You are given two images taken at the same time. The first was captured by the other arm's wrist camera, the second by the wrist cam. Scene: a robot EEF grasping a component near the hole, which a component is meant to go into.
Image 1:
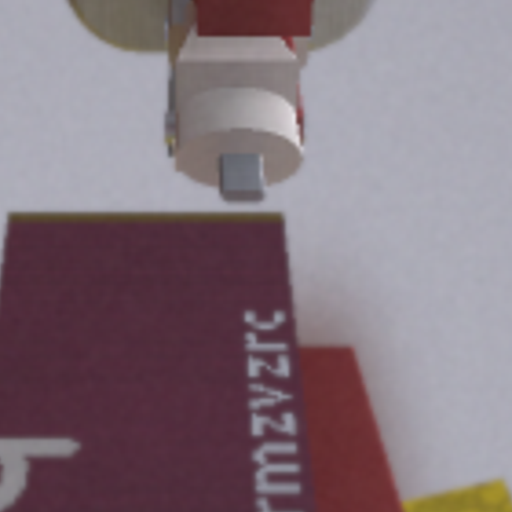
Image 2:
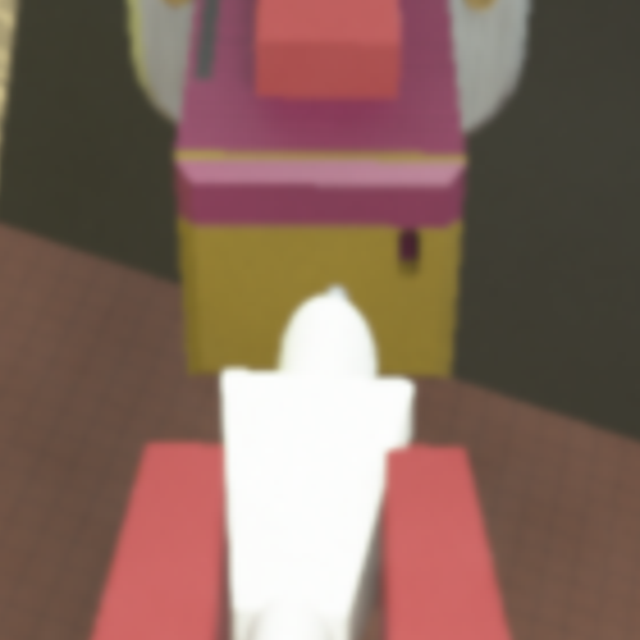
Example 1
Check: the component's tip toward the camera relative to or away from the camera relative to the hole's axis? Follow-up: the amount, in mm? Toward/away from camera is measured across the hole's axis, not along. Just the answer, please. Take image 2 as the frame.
6.7 mm toward
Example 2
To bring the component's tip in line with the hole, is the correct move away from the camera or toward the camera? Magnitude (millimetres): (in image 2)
6.7 mm away
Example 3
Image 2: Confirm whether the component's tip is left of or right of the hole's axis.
left
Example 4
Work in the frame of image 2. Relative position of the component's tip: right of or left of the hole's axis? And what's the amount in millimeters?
6.4 mm left
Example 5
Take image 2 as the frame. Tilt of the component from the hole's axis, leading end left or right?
right
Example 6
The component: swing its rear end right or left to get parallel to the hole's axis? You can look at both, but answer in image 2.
right
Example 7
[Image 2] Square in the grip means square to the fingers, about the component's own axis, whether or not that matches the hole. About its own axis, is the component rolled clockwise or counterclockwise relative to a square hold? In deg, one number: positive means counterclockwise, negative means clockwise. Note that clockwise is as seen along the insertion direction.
0
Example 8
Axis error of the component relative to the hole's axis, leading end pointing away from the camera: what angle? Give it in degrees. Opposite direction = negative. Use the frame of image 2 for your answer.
0
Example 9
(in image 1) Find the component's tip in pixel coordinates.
(243, 196)
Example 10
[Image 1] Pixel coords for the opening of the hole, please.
(183, 246)
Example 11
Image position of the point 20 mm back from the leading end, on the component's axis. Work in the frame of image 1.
(234, 108)
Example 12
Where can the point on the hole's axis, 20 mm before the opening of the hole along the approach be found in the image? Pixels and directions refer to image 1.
(181, 129)
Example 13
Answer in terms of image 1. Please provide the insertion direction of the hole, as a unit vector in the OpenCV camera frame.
[0.00, 0.69, -0.73]
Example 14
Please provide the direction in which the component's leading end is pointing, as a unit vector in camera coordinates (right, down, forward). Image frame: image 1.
[0.00, 0.63, -0.78]
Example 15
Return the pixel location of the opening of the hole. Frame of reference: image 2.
(408, 253)
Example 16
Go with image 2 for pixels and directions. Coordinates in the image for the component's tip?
(335, 310)
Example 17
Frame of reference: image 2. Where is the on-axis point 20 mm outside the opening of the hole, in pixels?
(415, 388)
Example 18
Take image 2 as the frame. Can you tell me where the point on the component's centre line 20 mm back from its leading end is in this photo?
(314, 470)
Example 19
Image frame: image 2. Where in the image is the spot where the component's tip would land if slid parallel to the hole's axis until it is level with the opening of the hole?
(336, 191)
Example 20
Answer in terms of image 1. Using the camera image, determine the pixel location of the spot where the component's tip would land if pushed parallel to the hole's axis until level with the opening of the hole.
(251, 305)
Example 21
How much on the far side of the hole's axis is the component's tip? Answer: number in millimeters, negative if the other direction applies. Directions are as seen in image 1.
+7.1
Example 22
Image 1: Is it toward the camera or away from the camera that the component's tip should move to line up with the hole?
toward
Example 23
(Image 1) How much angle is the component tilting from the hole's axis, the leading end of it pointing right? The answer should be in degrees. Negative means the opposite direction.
+1
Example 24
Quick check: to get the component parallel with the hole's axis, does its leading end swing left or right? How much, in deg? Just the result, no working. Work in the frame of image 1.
1° left
